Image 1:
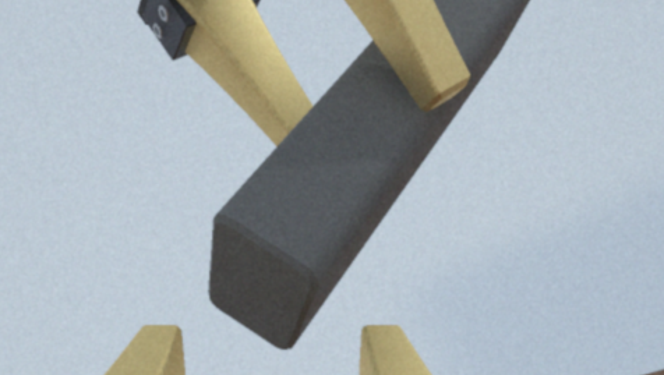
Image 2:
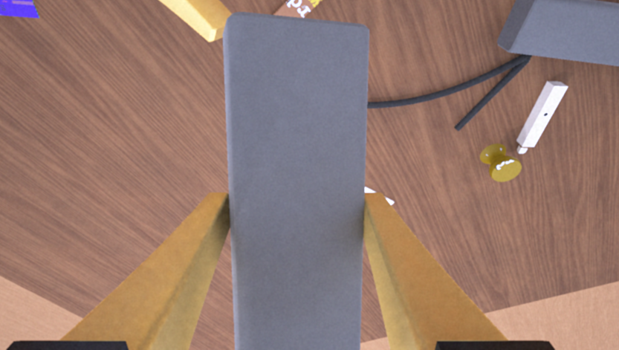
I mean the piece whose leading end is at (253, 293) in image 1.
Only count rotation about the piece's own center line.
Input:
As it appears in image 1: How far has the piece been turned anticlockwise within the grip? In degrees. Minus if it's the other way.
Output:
18

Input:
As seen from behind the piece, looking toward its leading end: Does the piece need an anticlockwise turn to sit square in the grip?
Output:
yes

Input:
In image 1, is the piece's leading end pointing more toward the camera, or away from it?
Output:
toward
